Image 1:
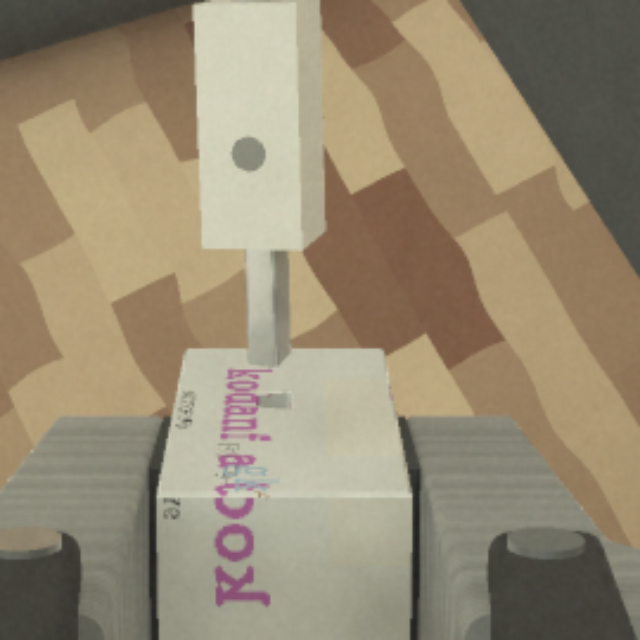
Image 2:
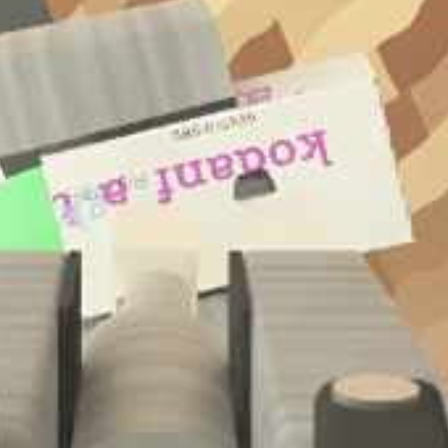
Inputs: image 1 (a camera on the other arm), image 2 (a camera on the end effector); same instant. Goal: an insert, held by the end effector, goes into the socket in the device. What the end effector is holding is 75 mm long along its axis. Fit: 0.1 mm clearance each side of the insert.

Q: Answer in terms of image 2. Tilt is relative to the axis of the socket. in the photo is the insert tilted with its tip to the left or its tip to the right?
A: left
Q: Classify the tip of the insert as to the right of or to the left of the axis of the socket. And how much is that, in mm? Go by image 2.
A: 10.4 mm left
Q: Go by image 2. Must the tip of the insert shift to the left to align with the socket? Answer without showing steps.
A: No
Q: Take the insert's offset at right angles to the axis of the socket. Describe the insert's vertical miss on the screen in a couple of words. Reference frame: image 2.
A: Too far down
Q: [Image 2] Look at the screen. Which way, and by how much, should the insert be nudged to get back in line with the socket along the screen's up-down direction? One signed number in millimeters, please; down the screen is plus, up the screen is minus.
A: -2.3 mm
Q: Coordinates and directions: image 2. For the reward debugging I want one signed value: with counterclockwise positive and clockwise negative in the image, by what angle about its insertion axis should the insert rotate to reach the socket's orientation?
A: 14°
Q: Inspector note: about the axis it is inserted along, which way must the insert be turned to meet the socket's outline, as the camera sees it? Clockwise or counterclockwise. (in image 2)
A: counterclockwise
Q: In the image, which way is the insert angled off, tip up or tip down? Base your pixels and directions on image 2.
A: Tip down
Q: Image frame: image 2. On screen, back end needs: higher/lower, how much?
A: Lower, 2°
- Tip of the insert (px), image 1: [268, 359]
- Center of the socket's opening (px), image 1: [273, 399]
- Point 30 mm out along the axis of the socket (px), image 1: [273, 42]
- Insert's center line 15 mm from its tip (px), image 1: [263, 167]
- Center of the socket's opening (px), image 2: [253, 184]
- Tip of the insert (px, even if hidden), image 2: [154, 221]
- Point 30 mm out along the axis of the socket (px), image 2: [262, 263]
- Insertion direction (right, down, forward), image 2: [0.03, -0.16, 0.99]
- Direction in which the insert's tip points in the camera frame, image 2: [0.00, -0.12, 0.99]
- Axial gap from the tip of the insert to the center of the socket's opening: 6.7 mm
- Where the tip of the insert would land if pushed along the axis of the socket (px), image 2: [156, 205]
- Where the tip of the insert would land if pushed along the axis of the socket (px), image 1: [268, 442]
